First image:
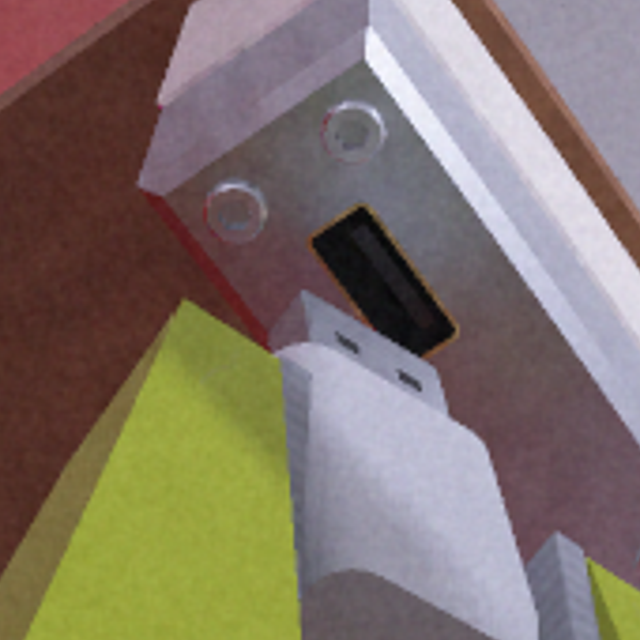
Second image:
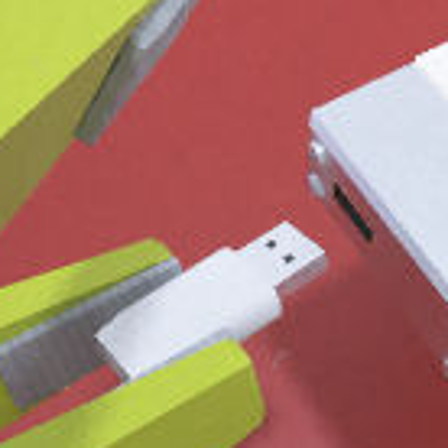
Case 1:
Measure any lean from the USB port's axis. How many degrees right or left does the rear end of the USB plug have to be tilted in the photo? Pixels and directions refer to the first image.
5.4° left.
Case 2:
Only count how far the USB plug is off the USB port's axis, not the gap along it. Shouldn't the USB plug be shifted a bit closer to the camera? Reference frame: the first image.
Yes
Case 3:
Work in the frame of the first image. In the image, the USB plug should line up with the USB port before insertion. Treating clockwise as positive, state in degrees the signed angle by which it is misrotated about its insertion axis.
-20.2°
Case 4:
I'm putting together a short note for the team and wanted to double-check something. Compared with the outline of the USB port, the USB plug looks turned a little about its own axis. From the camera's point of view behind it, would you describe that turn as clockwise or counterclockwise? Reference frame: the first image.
Counterclockwise
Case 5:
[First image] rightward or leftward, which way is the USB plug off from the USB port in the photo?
leftward
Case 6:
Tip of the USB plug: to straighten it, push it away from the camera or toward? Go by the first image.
Away
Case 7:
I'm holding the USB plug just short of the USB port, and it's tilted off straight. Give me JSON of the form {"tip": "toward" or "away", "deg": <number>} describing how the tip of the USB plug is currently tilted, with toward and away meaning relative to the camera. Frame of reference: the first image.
{"tip": "toward", "deg": 3.9}
